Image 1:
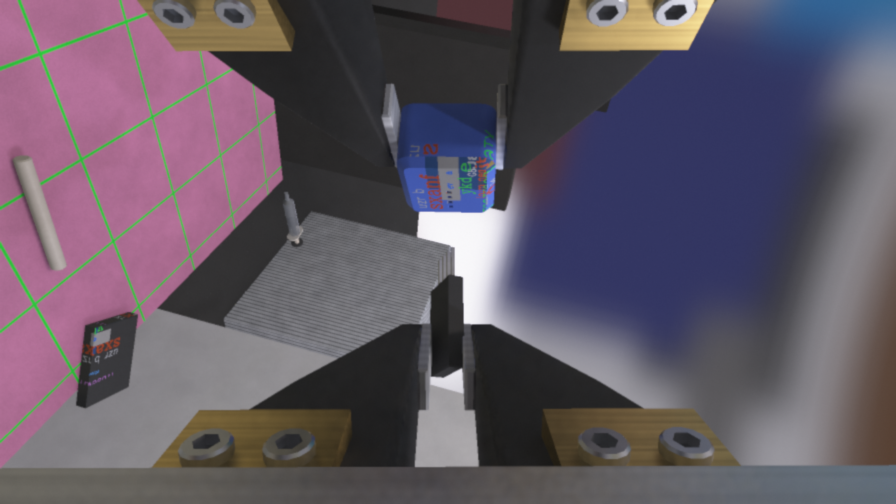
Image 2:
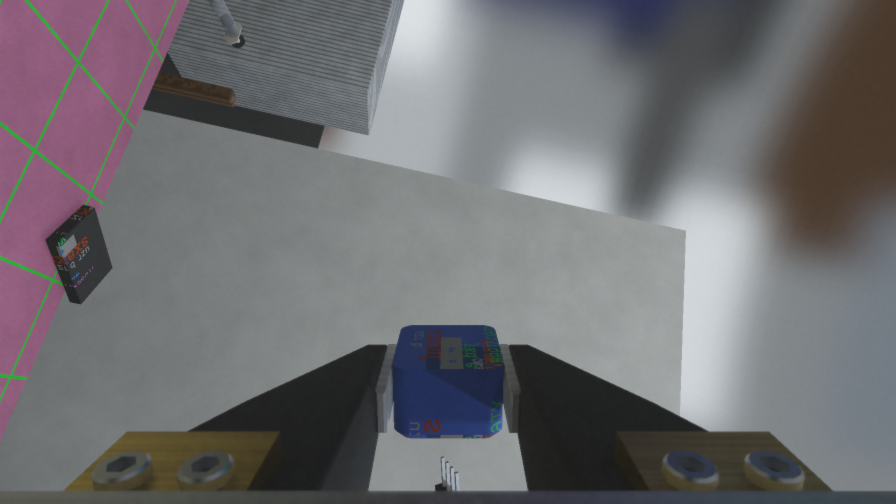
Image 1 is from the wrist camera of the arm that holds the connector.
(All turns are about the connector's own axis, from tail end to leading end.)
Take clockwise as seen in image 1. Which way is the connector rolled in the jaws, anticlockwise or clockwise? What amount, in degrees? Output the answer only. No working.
22° clockwise
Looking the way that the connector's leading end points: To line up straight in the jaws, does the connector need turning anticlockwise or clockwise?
anticlockwise
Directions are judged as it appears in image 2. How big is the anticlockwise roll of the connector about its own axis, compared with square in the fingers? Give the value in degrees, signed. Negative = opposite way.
22
